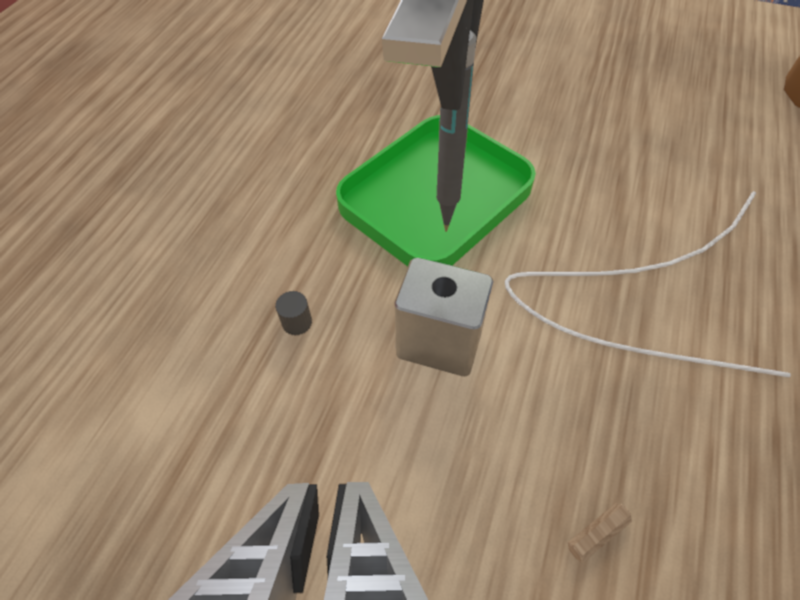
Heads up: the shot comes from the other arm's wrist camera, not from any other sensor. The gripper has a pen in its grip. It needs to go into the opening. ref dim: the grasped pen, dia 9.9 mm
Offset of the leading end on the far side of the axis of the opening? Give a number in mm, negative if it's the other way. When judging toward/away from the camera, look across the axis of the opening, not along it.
8.1

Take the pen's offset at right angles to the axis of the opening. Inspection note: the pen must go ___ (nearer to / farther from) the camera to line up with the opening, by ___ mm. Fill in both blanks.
Nearer to, 8.1 mm

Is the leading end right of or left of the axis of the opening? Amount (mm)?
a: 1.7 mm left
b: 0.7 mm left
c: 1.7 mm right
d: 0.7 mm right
a

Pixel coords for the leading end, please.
(446, 231)

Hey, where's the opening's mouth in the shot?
(444, 287)

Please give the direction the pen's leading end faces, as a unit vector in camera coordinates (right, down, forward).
[0.02, 0.56, 0.83]

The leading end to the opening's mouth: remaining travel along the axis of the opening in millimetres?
30.7 mm

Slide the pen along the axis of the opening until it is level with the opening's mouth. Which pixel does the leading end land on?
(442, 272)

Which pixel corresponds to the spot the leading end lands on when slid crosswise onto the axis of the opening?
(448, 245)

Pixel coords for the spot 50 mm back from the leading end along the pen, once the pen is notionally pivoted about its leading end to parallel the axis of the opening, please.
(454, 139)
